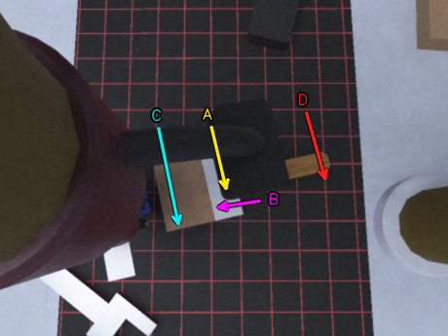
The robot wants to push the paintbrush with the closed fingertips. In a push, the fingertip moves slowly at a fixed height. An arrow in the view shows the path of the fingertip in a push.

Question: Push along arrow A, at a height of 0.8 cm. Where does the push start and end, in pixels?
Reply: From [211, 127] to [225, 188]

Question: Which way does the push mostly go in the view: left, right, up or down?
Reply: down

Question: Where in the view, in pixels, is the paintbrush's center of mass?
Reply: [225, 184]

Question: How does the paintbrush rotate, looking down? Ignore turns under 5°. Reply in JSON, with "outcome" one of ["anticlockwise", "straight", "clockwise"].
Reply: {"outcome": "straight"}
